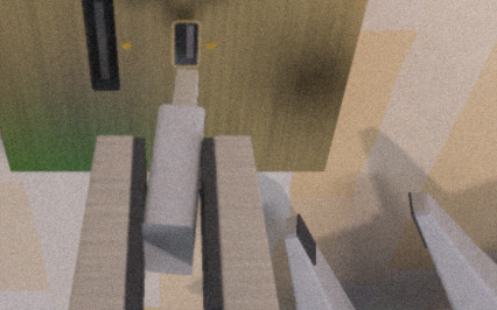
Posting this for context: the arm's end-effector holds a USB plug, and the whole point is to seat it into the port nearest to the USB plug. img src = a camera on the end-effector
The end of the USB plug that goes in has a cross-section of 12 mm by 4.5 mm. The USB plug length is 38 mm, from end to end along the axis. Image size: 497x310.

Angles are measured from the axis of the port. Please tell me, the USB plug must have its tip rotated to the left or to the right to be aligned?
To the left.
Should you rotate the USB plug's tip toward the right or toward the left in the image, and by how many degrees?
Toward the left, 6°
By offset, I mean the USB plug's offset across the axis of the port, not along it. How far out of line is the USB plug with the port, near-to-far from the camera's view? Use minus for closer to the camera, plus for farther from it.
+3.0 mm
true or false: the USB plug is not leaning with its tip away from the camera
true
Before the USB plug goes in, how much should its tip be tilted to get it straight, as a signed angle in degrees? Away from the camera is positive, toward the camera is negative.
+4°
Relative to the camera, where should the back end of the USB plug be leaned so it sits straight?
Toward the camera
